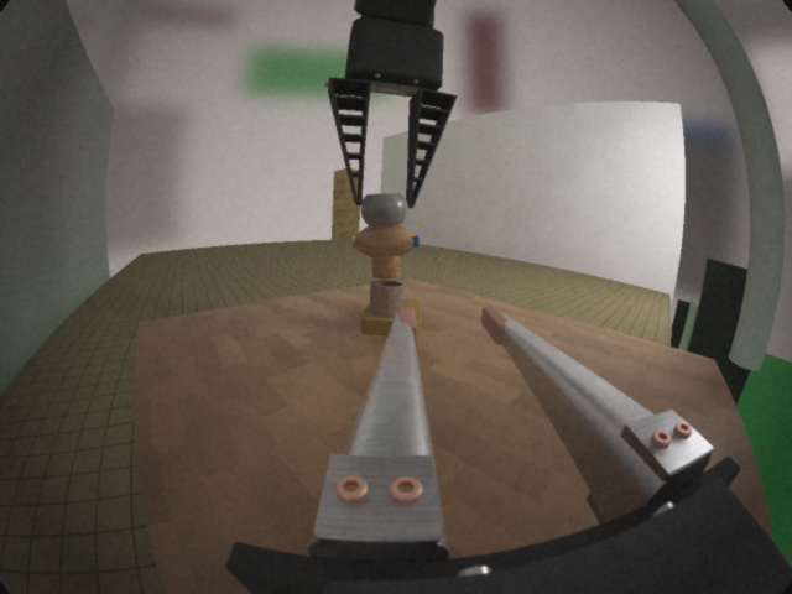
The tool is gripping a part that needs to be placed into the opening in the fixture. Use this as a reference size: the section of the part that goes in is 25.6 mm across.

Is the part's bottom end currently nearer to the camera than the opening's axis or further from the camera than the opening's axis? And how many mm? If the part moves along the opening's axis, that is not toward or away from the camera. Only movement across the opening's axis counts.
Hard to tell from this view: probably between 2.0 mm nearer and 21.0 mm further. A closer look or another angle would help.

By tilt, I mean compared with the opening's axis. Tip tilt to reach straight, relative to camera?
5° toward the camera.

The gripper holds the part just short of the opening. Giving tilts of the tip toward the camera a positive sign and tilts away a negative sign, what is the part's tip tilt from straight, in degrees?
-5°

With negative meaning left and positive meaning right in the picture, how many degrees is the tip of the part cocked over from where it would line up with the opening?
4°

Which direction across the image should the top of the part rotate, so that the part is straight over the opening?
Right

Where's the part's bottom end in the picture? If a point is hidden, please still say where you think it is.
x=386, y=275

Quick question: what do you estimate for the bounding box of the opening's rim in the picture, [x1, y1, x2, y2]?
[373, 280, 401, 286]

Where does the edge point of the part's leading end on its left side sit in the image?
x=373, y=275

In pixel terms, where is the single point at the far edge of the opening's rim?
x=387, y=280

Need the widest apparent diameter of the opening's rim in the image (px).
28 px

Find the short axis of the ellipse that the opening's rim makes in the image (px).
6 px

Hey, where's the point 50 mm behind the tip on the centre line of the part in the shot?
x=384, y=221

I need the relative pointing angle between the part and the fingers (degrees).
7°

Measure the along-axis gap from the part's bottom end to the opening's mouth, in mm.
7.0 mm

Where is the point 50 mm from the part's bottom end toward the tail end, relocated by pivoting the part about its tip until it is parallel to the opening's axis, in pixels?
x=388, y=220

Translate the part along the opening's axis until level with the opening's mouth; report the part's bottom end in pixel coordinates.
x=386, y=282
